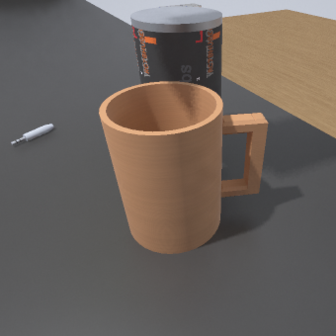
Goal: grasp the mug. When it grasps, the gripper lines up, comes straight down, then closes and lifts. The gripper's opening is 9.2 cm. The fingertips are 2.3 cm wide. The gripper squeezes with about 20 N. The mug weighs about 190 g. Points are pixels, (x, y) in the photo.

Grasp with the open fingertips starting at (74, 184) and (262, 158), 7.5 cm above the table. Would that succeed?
No.
